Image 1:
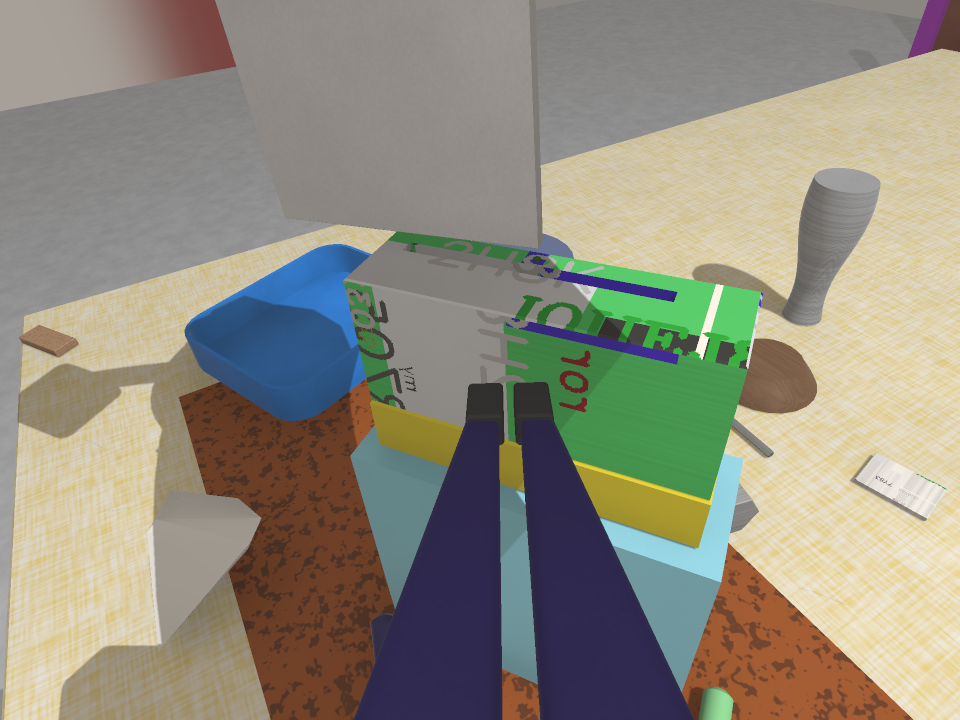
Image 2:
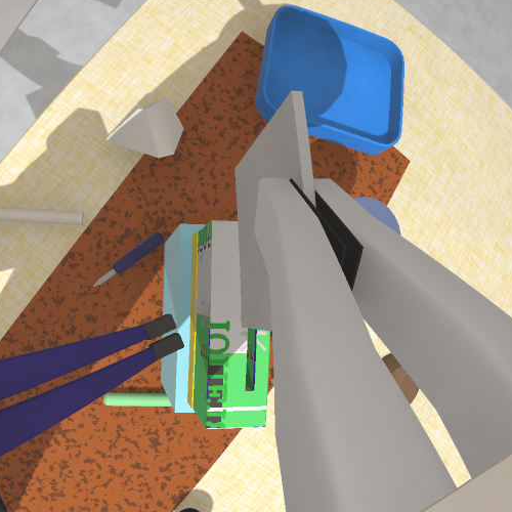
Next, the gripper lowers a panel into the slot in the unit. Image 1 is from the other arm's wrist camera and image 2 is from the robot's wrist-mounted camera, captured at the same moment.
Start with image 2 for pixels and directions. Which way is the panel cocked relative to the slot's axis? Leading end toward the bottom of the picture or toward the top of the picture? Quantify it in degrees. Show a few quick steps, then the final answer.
Leading end at [242, 246]
20 mm back along its center line: [254, 239]
If it were straight, that would be at [255, 241]
The difference has a component of 1.6 px toward the top of the picture
At about 2.53 px/mm, that's 1.6 / 2.53 = 0.6 mm
Its back end leans asin(0.6 / 20) = 2° that way, so its leading end points toward the bottom of the picture
Answer: 2° down

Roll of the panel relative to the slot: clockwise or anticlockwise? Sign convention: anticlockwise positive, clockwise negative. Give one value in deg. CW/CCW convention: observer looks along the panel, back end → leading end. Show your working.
Across its leading end, its midline runs from [238, 168] to [245, 327]
Matched to the slot, that would run from [241, 168] to [242, 327]
So it's rolled about 2° anticlockwise
Answer: 2

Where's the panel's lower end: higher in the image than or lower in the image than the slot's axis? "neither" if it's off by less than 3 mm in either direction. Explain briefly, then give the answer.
Leading end at [242, 246], slot at [252, 314]
Gap along the axis ≈ 9.8 mm
Pushed straight in, it lands at [237, 248]
Its miss has a component of 66.3 px toward the top of the picture
Scale that way ≈ 2.21 px/mm
Offset = 66.3 / 2.21 = 30.0 mm
Answer: Higher
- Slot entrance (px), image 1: [529, 269]
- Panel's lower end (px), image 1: [404, 229]
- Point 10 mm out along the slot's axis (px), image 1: [529, 233]
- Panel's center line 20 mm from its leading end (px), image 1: [389, 148]
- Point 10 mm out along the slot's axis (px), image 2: [258, 315]
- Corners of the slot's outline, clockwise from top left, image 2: [248, 236], [257, 236], [254, 390], [245, 391]
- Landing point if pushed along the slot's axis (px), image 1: [410, 263]

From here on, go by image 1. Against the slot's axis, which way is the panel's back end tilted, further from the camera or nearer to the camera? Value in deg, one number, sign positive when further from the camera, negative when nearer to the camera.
0
